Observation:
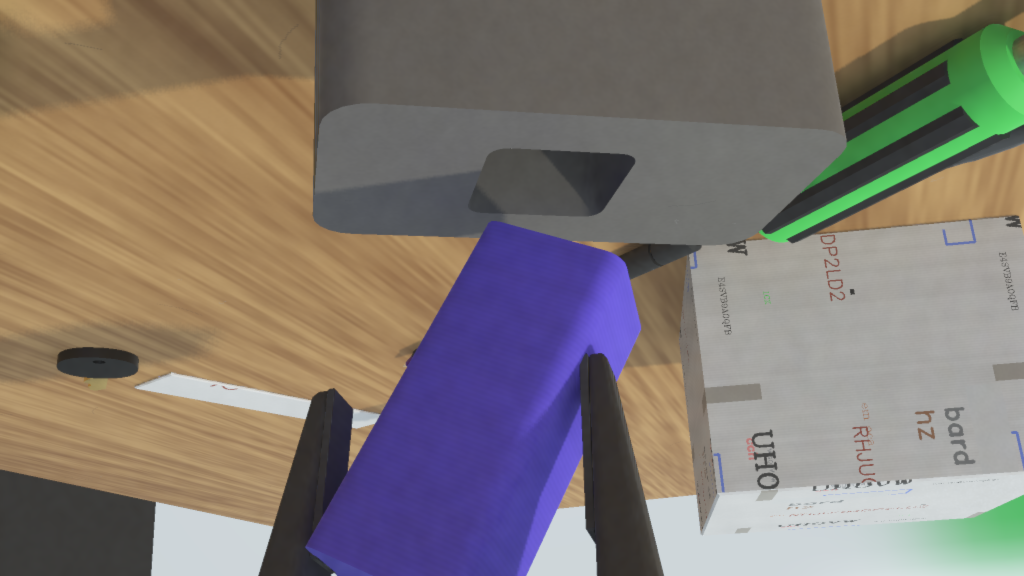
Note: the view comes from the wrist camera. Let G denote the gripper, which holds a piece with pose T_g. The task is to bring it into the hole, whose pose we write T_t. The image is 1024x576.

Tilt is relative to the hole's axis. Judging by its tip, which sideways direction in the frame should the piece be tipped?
Left
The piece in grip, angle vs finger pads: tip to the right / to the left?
Right
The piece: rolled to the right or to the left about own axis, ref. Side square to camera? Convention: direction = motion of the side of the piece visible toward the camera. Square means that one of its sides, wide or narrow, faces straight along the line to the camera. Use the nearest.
Left
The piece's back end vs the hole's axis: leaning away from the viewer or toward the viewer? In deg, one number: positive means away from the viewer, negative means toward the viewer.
-9
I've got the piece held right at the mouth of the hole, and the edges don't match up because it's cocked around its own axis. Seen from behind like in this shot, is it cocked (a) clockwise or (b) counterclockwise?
b
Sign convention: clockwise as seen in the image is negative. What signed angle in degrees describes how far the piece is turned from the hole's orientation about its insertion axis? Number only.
27
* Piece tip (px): (565, 278)
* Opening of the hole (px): (548, 184)
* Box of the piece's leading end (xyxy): [483, 217, 643, 336]
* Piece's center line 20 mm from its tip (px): (503, 400)
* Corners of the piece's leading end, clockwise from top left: (483, 217), (623, 255), (643, 336), (516, 297)
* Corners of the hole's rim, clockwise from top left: (490, 147), (641, 154), (598, 217), (464, 212)
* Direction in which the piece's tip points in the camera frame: [0.43, -0.80, 0.41]
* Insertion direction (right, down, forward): [-0.05, -0.94, 0.34]
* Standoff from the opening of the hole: 15 mm
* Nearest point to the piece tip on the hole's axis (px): (555, 279)
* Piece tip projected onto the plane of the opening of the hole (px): (558, 183)
